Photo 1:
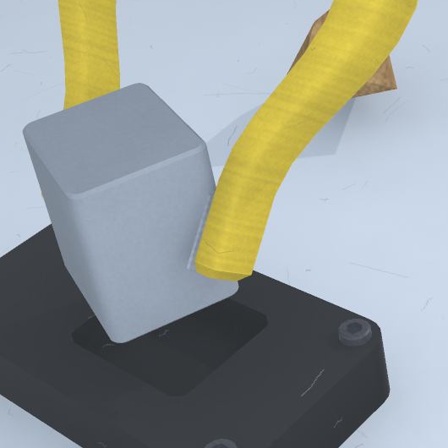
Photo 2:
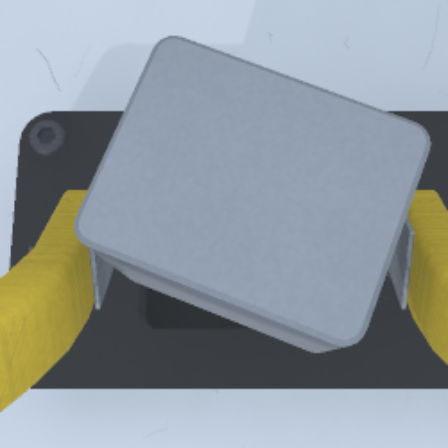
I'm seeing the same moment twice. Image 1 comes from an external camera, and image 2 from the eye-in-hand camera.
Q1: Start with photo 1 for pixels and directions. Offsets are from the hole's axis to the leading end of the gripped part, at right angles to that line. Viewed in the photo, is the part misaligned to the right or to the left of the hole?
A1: Left
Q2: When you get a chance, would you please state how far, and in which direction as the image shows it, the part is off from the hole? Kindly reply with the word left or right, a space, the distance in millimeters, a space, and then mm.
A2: left 1 mm
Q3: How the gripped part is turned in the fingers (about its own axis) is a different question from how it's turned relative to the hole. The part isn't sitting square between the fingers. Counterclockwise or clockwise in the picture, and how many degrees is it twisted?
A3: Clockwise, 21°
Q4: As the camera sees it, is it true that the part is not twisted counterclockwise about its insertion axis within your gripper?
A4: Yes
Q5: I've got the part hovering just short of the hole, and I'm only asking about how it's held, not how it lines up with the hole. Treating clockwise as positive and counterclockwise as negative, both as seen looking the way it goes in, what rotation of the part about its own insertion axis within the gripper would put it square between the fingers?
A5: -21°
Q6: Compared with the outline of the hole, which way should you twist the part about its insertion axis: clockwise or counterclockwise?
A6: Twist it counterclockwise.
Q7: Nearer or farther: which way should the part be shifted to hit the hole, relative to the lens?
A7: Nearer
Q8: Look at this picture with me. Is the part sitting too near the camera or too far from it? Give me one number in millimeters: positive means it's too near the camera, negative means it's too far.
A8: -2 mm
